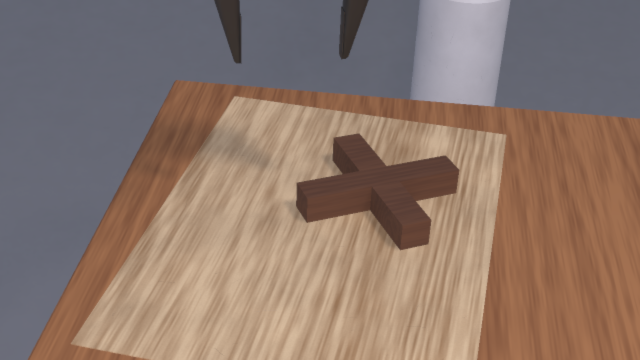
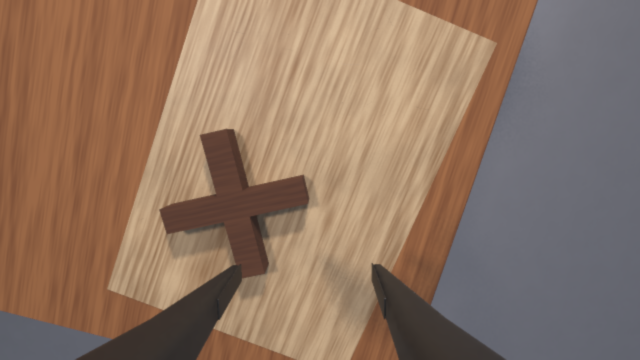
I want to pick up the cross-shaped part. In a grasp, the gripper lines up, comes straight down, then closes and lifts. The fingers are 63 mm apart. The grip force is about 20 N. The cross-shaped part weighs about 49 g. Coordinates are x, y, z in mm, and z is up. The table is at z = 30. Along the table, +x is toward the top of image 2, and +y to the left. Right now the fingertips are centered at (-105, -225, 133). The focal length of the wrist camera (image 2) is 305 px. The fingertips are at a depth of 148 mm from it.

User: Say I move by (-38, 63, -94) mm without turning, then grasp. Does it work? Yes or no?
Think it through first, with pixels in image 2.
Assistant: Open fingertips: (198, 265) and (275, 264)
Their height above the table: 10 mm
Way in: clear.
The fingers overlap it by 10 mm from their tips.
Width at the pads: 20 mm
Once gripped, the pads press on it head-on.
Weight: about 49 g
Center of mass: (236, 203), 52 mm horizontally from the middle of where it's gripped
The pads can hold that.
Answer: Yes
